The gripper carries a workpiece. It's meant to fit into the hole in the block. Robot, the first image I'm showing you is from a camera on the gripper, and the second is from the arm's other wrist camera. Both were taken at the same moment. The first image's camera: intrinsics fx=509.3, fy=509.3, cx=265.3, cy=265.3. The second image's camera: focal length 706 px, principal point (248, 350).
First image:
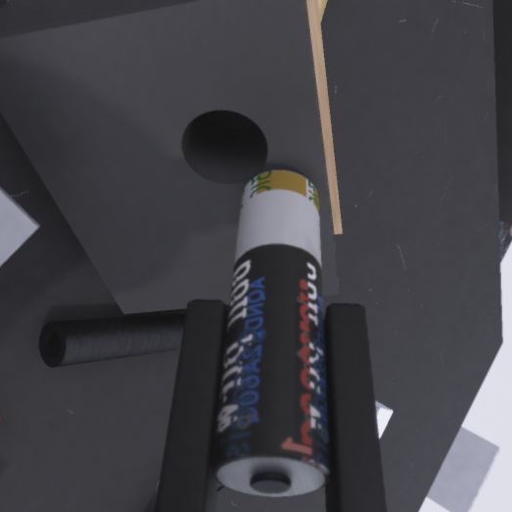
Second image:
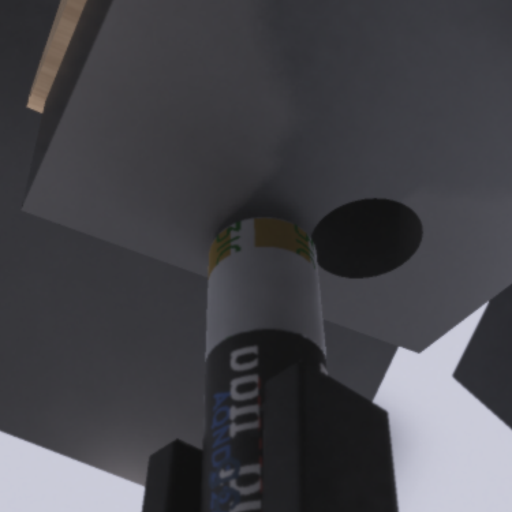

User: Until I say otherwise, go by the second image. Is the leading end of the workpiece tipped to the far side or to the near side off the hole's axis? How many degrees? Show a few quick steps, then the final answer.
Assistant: Leading end at (262, 255)
20 mm back along its center line: (265, 348)
If it were straight, that would be at (268, 350)
The difference has a component of 2.1 px to the near side
At about 3.83 px/mm, that's 2.1 / 3.83 = 0.5 mm
Its tail end leans asin(0.5 / 20) = 1° that way, so its leading end points to the far side
=> 1° to the far side
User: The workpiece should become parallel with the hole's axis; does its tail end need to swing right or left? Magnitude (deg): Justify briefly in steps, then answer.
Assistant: Leading end at (262, 255)
20 mm back along its center line: (265, 348)
If it were straight, that would be at (268, 350)
The difference has a component of 2.3 px left
At about 6.46 px/mm, that's 2.3 / 6.46 = 0.4 mm
Its tail end leans asin(0.4 / 20) = 1° that way, so its leading end points right
=> 1° right
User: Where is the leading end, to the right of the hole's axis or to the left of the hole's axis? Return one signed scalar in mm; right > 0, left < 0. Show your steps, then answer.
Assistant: Leading end at (262, 255), hole at (365, 240)
Gap along the axis ≈ 1.7 mm
Pushed straight in, it lands at (261, 248)
Its miss has a component of 104.1 px left
Scale that way ≈ 5.85 px/mm
Offset = 104.1 / 5.85 = 17.8 mm
=> -17.8
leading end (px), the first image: (280, 200)
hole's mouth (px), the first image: (224, 149)
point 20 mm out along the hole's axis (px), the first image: (215, 206)
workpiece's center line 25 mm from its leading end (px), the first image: (277, 279)
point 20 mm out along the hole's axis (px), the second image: (382, 333)
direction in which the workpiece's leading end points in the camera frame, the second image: [-0.01, -0.80, 0.60]
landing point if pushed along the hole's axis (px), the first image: (280, 195)
